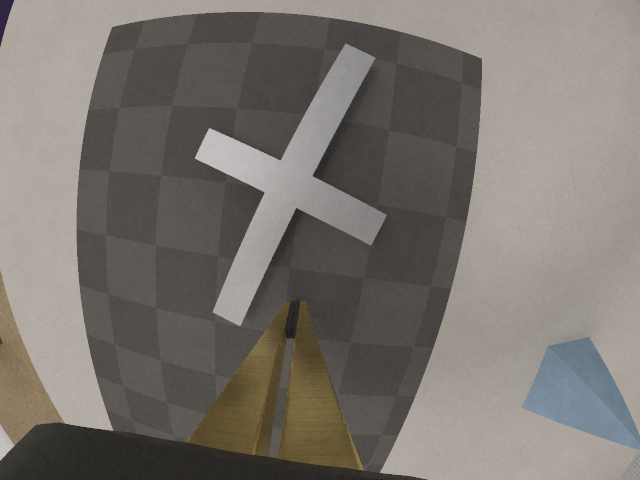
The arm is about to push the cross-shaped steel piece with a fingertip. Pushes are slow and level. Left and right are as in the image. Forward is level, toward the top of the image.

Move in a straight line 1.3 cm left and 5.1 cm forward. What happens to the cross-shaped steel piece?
It slides, and turns clockwise by about 20° (seen from above).
